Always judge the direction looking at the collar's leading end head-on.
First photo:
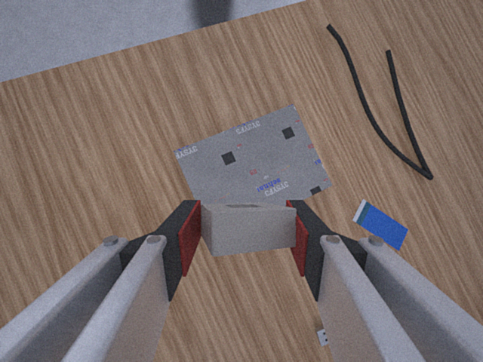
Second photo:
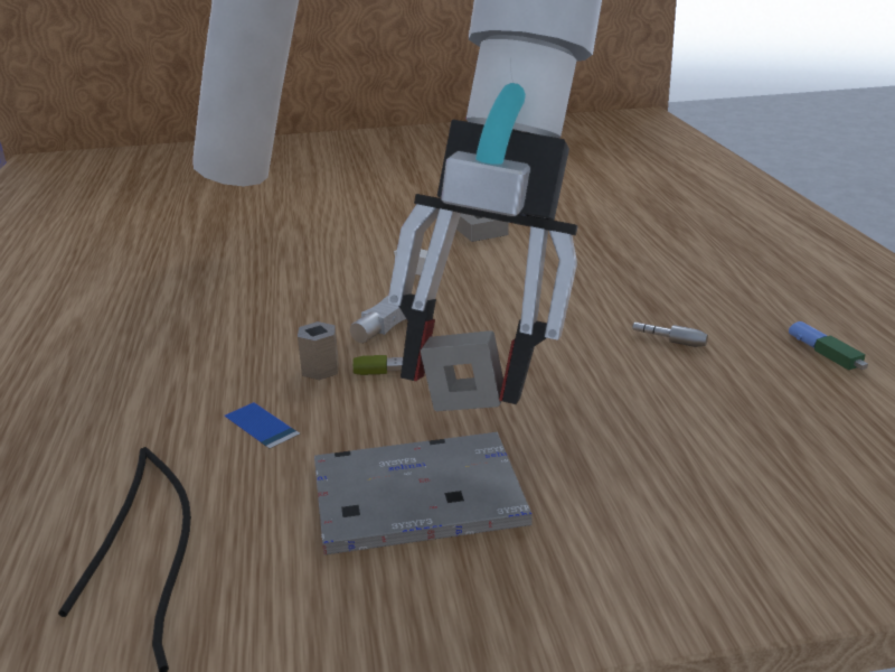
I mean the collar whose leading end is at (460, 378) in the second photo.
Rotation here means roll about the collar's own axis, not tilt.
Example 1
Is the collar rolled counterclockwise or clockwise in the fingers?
Counterclockwise
